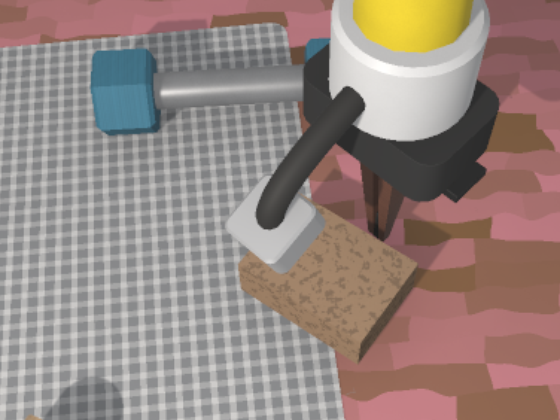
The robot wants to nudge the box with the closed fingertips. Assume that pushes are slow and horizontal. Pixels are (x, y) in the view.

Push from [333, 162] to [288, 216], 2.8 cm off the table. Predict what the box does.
It slides, and turns counterclockwise by about 15° (seen from above).
